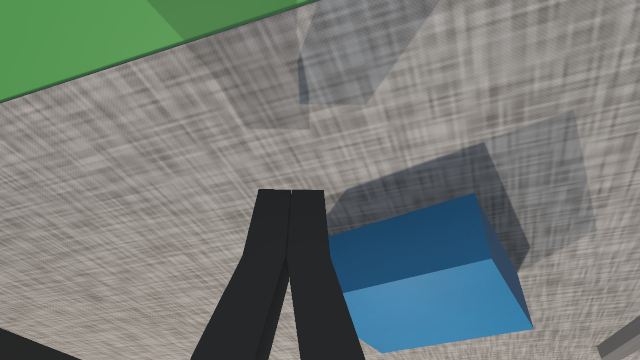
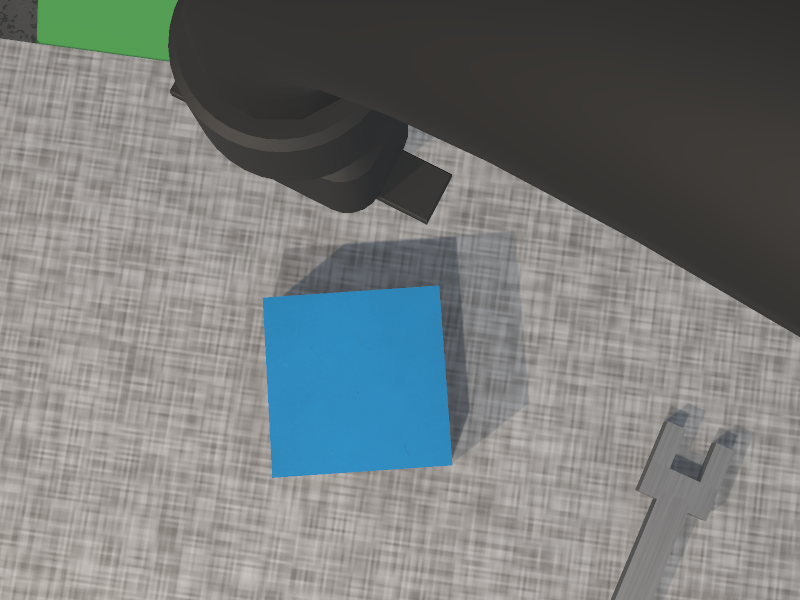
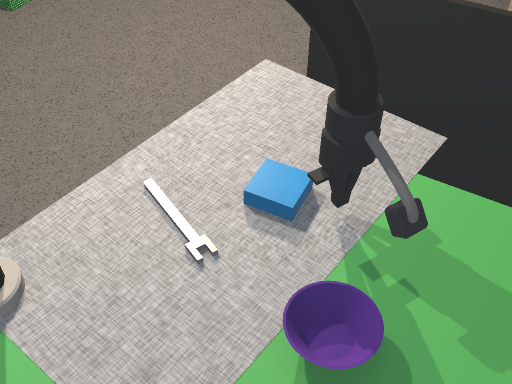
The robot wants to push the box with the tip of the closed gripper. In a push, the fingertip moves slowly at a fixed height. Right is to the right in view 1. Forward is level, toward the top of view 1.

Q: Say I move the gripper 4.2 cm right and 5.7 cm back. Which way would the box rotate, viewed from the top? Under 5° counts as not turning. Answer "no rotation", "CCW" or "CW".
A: no rotation
